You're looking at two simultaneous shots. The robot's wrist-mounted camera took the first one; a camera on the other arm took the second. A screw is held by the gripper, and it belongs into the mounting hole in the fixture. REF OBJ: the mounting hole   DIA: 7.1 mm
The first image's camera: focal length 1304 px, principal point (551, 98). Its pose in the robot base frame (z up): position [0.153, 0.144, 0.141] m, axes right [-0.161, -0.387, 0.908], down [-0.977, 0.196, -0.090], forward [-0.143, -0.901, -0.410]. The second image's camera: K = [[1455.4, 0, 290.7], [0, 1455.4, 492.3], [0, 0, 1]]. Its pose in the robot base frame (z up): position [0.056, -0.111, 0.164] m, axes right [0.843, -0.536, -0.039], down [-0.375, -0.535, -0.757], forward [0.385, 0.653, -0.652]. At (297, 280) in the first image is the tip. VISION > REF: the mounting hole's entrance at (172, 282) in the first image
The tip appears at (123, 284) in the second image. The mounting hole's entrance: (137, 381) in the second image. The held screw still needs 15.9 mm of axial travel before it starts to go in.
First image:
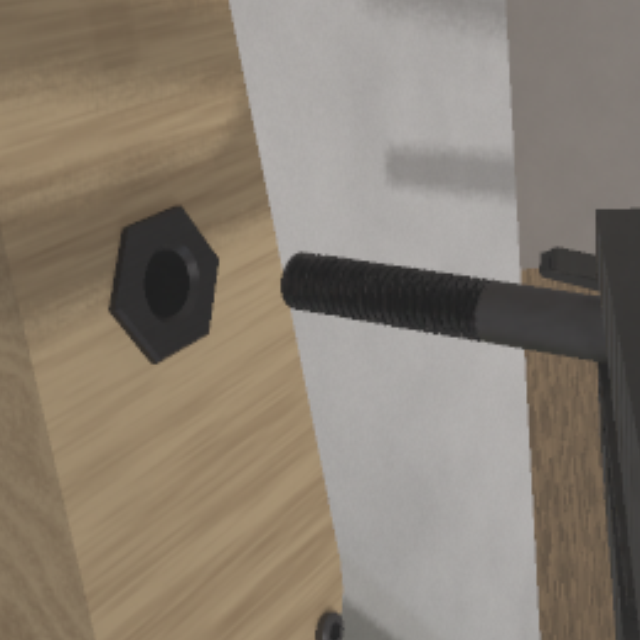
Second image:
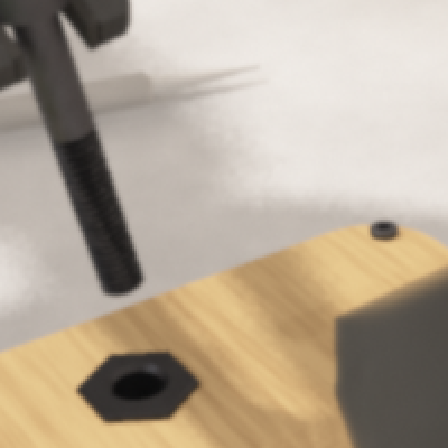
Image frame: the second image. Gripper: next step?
Tilt the screw's back end 9° to the right, pivoting on its tip. Then guide it straight in.
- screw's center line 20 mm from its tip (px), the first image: (468, 307)
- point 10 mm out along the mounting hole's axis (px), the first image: (249, 279)
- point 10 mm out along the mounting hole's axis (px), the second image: (129, 321)
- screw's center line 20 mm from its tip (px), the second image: (77, 148)
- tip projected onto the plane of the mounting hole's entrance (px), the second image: (136, 382)
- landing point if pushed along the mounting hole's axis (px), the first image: (173, 285)
